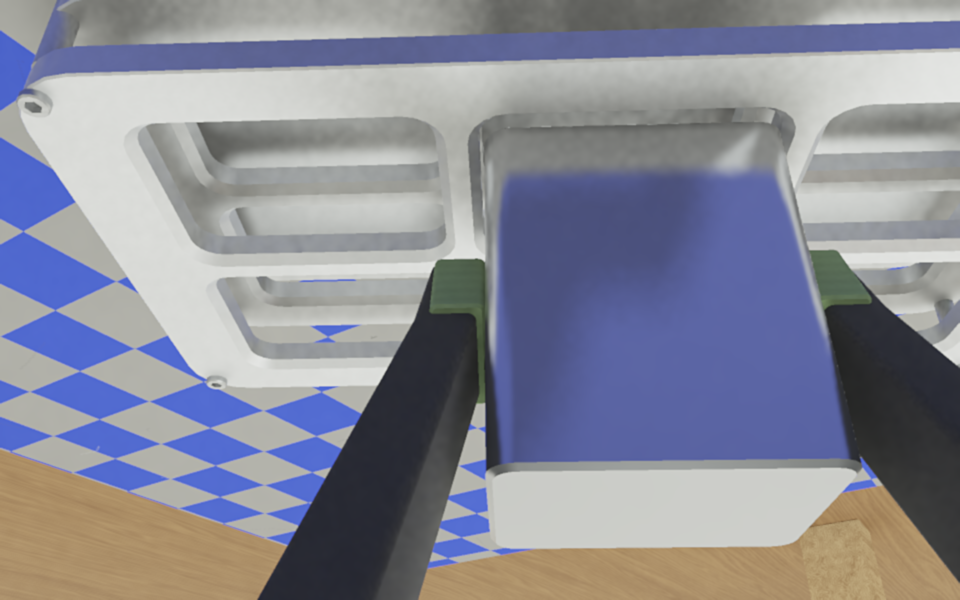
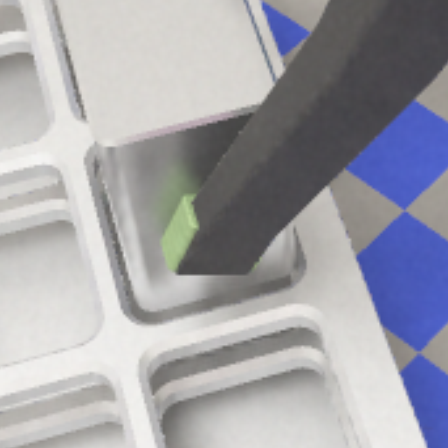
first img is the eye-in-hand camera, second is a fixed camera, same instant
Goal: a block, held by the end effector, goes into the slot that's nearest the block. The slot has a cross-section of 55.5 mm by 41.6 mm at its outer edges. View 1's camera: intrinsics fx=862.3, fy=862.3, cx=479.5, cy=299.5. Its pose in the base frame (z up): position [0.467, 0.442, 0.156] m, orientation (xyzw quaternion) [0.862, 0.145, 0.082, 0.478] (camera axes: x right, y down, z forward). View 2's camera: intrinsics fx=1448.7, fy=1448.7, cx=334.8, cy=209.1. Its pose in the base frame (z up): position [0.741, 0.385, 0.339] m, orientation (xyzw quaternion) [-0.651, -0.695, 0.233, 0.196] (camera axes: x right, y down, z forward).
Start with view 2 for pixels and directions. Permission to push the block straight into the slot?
Yes. It's lined up and straight, so slide it straight in.
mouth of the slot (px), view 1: (621, 192)
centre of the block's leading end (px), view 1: (622, 191)
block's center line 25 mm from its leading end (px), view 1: (634, 299)
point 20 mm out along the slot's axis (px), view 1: (631, 277)
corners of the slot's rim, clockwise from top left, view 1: (477, 122), (791, 114), (739, 250), (484, 256)
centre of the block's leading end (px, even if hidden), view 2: (195, 209)
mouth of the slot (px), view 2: (192, 210)
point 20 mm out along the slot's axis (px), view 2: (182, 161)
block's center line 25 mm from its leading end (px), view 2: (183, 146)
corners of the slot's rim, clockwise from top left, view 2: (87, 146), (244, 107), (304, 278), (133, 324)
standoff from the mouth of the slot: 0.2 mm
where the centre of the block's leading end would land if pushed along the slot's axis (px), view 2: (195, 209)
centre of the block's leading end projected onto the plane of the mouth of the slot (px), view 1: (622, 190)
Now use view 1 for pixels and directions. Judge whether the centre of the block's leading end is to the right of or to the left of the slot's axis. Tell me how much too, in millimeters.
0.2 mm right
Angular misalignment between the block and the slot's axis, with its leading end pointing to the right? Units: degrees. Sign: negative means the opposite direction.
0
